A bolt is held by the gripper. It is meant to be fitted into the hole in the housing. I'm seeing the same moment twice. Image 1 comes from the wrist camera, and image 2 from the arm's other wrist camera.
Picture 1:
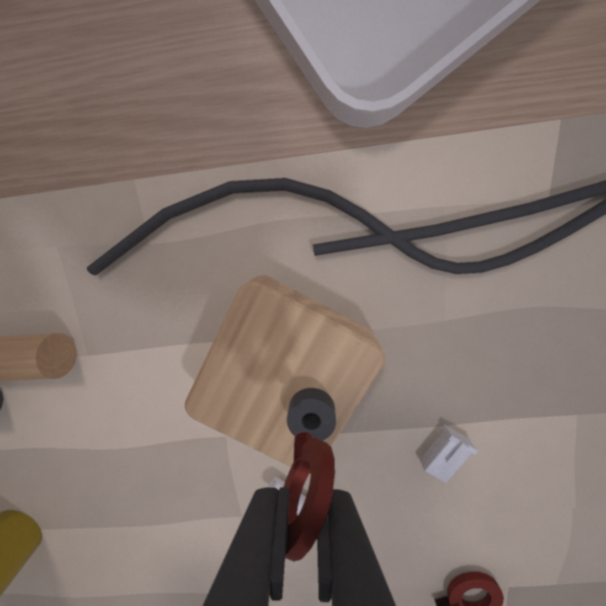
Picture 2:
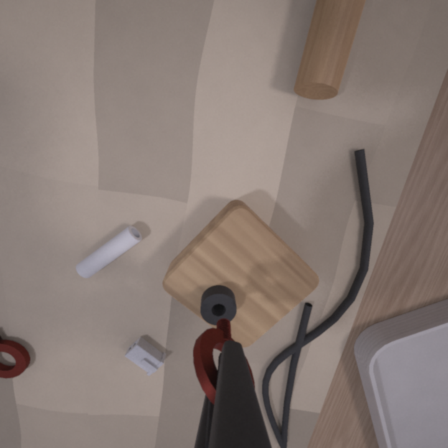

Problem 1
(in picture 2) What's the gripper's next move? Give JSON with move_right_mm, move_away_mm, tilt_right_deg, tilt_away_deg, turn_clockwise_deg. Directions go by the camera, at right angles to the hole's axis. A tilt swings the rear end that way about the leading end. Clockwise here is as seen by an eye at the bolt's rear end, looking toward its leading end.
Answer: {"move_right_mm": -1.8, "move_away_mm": 1.4, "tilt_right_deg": 2, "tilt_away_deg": -3, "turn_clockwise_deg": 0}
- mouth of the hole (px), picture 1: [311, 421]
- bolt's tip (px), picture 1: [303, 439]
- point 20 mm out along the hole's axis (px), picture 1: [309, 465]
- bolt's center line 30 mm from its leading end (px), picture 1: [303, 538]
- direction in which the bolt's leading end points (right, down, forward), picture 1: [0.00, -0.24, 0.97]
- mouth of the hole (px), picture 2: [218, 310]
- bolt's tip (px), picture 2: [223, 323]
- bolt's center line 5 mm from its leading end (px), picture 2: [223, 333]
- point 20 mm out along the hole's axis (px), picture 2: [220, 344]
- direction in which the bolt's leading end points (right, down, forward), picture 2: [-0.02, -0.30, 0.95]
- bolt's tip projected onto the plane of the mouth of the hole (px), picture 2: [222, 307]
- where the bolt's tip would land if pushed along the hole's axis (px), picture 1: [305, 417]

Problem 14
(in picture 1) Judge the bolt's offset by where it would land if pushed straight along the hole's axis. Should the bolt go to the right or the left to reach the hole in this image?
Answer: The right

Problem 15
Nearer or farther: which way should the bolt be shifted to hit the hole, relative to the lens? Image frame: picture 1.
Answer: Farther

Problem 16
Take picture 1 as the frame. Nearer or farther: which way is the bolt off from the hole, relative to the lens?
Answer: Nearer
